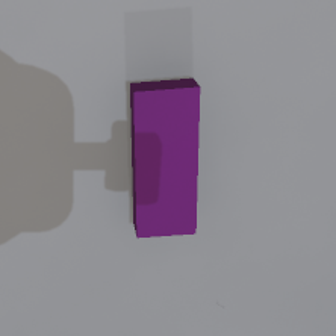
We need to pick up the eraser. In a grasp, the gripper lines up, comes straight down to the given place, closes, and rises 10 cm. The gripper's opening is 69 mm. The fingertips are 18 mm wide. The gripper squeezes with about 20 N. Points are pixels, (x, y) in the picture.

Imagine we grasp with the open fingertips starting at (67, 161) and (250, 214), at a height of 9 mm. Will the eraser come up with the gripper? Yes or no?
Yes
